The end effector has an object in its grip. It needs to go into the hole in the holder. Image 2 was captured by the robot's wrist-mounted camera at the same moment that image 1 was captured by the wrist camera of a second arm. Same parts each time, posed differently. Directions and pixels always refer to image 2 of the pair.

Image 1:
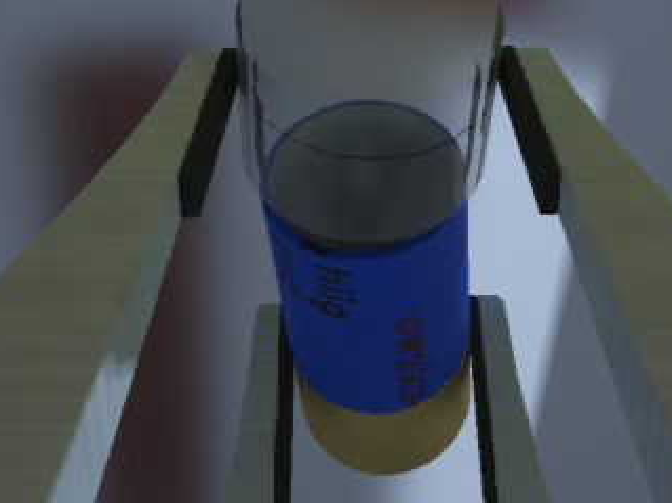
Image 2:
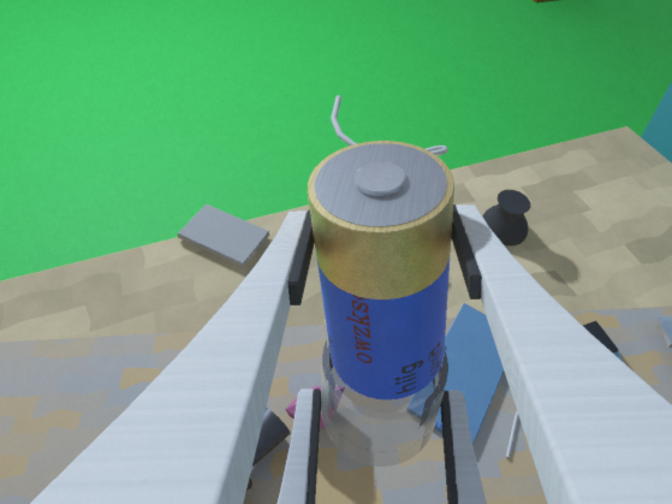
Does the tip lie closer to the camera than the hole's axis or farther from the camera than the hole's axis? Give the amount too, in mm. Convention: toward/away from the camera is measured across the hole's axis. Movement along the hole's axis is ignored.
0.1 mm closer

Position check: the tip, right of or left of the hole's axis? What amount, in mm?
0.0 mm

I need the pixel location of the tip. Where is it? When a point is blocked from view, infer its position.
[387, 345]

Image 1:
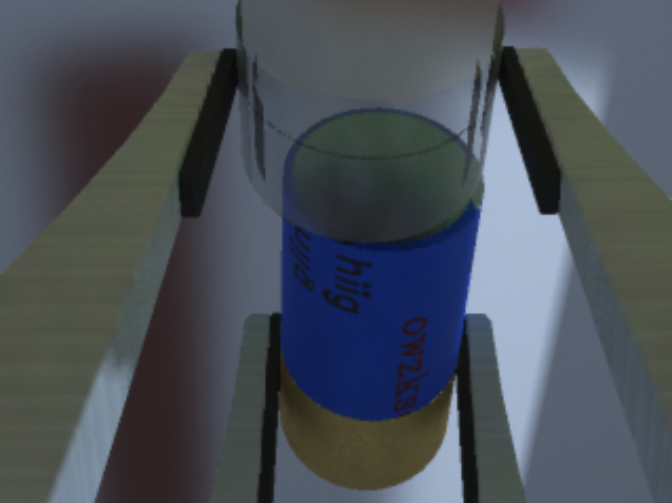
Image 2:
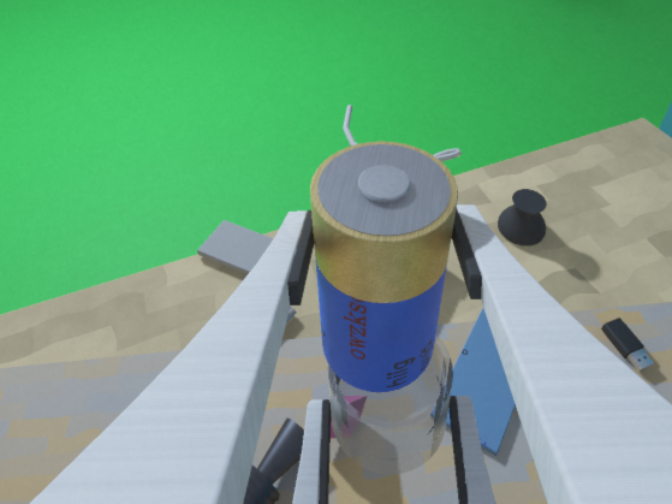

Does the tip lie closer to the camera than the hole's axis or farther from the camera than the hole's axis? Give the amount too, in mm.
2.8 mm farther

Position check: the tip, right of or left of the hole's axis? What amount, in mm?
3.8 mm left

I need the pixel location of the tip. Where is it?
[378, 337]
